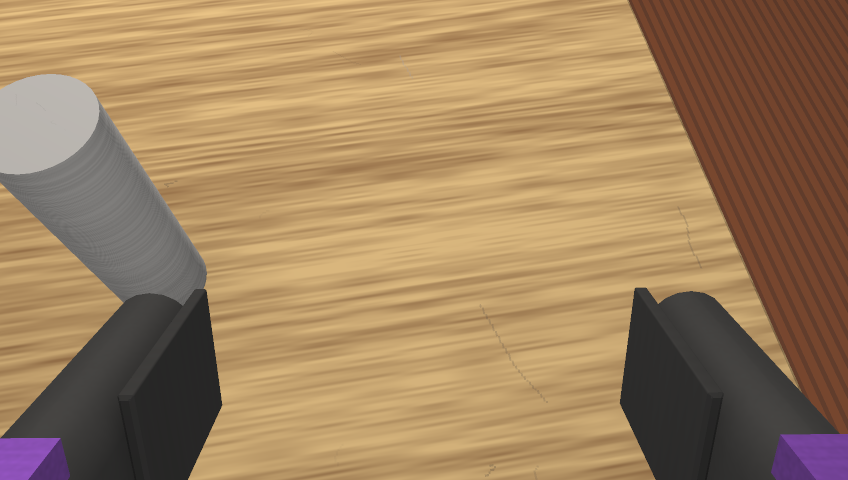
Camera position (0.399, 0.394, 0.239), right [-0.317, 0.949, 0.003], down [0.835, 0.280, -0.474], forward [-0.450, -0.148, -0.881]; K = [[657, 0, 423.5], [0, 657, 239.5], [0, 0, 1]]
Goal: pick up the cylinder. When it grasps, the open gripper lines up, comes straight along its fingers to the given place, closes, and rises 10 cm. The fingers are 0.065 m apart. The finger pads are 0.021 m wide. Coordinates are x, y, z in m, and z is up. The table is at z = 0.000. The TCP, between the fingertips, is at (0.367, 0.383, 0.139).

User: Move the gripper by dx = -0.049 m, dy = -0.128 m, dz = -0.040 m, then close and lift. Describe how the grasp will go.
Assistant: It's held firmly, and lifts cleanly.

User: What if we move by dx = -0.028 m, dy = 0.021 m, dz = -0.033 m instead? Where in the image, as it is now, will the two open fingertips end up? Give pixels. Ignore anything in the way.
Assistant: (403, 308) and (702, 306)
